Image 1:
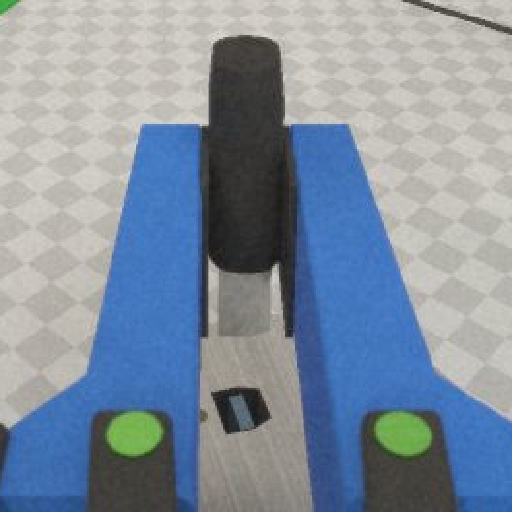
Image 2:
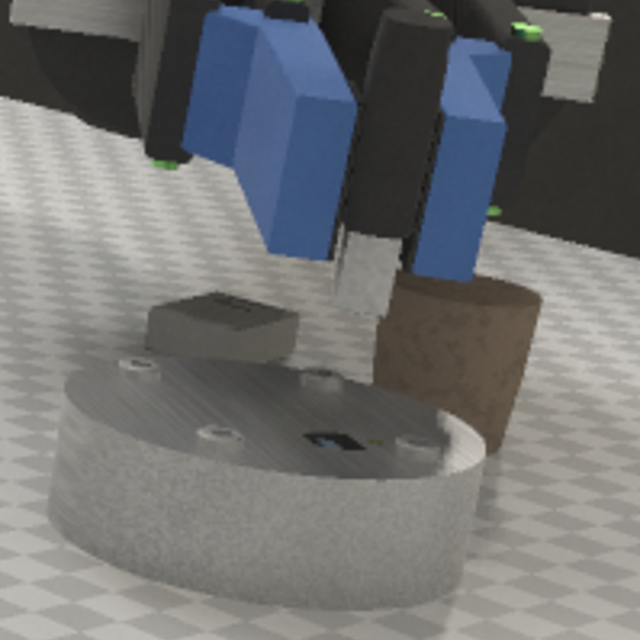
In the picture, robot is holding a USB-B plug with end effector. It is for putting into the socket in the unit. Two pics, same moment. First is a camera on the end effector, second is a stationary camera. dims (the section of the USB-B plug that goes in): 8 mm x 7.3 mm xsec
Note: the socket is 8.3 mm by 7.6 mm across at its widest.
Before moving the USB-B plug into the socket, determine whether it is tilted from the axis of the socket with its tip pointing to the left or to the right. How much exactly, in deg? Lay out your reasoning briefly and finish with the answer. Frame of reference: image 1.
Tip at (243, 318)
30 mm back along its center line: (245, 134)
If it were straight, that would be at (251, 142)
The difference has a component of 6.1 px to the left
At about 7.43 px/mm, that's 6.1 / 7.43 = 0.8 mm
Its rear end leans asin(0.8 / 30) = 2° that way, so its tip points to the right
So: Right, 2°
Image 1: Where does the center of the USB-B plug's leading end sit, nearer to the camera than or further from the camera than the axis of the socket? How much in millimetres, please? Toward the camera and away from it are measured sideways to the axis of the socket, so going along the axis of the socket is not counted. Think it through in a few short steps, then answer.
Image 1: tip at (243, 318), socket at (241, 408)
Image 2: tip at (357, 306), socket at (332, 441)
Let g be the gap along the axis, d the offset away from image 1's camera, and s the offset to the right in image 1
s ≈ -0.4 mm
In image 1 it looks 11.6 mm out along the axis: 0.68 g + 0.73 d = 11.6
In image 2 it looks 19.7 mm out along the axis: 0.97 g - 0.26 d - 0.02 s = 19.7
Solving: g = 19.7 mm, d = -2.4 mm
So: Nearer, 2.4 mm
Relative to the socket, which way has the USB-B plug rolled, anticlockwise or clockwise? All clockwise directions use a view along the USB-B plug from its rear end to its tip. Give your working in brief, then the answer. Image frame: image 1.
Across its tip, its midline runs from (218, 318) to (268, 318)
Matched to the socket, that would run from (219, 323) to (267, 314)
So it's rolled about 16° clockwise
So: Clockwise
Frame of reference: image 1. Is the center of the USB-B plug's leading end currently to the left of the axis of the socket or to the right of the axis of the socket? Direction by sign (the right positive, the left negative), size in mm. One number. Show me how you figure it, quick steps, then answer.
Tip at (243, 318), socket at (241, 408)
Gap along the axis ≈ 19.8 mm
Pushed straight in, it lands at (238, 421)
Its miss has a component of 2.3 px to the left
Scale that way ≈ 6.54 px/mm
Offset = 2.3 / 6.54 = 0.4 mm
So: -0.4
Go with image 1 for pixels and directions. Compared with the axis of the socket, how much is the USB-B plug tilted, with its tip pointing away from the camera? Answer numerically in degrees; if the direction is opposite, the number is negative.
-4
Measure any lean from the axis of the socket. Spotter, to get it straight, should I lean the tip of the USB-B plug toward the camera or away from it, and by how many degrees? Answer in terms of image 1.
Away from the camera, 4°
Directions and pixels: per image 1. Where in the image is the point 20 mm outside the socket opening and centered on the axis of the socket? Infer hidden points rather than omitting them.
(246, 305)
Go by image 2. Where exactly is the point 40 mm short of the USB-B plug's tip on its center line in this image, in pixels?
(414, 33)
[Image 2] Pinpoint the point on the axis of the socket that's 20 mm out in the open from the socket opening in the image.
(356, 308)
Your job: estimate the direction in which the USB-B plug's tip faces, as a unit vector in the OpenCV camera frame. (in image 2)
[-0.11, 0.93, 0.36]
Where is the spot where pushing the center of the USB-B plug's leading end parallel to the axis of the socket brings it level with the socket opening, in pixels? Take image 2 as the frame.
(334, 436)
